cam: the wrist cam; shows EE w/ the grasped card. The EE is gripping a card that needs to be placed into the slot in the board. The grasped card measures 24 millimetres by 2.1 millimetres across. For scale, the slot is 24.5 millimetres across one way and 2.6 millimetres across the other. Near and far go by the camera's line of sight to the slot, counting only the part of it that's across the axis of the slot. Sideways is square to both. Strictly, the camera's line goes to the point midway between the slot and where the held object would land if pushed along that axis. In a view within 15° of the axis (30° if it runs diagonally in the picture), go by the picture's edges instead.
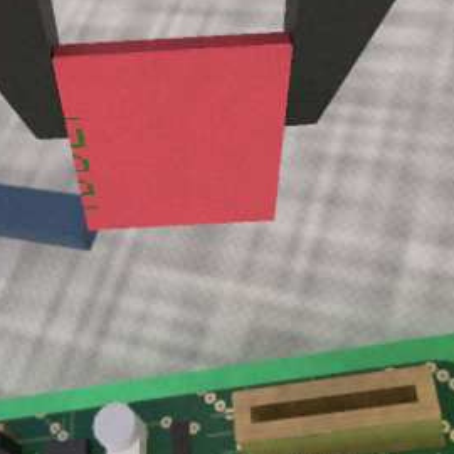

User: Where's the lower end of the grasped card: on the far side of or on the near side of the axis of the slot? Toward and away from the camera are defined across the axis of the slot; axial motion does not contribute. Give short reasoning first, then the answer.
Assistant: Leading end at (180, 219), slot at (332, 404)
Gap along the axis ≈ 33.9 mm
Pushed straight in, it lands at (240, 323)
Its miss has a component of 113.1 px to the far side
Scale that way ≈ 6.21 px/mm
Offset = 113.1 / 6.21 = 18.2 mm
Answer: far side

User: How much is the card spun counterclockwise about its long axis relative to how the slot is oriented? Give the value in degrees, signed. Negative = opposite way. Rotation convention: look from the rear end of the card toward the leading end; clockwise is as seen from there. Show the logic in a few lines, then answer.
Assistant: Across its leading end, its midline runs from (88, 224) to (273, 214)
Matched to the slot, that would run from (88, 223) to (273, 215)
So it's rolled about 0°
Answer: 0

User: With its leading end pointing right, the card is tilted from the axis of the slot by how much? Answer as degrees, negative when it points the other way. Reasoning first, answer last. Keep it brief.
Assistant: Leading end at (180, 219)
30 mm back along its center line: (172, 58)
If it were straight, that would be at (98, 75)
The difference has a component of 73.1 px right
At about 9.78 px/mm, that's 73.1 / 9.78 = 7.5 mm
Its rear end leans asin(7.5 / 30) = 14° that way, so its leading end points left
Answer: -14

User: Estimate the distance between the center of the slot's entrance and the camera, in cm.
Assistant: 13.3 cm

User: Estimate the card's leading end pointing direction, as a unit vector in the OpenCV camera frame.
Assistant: [0.05, 0.61, 0.79]
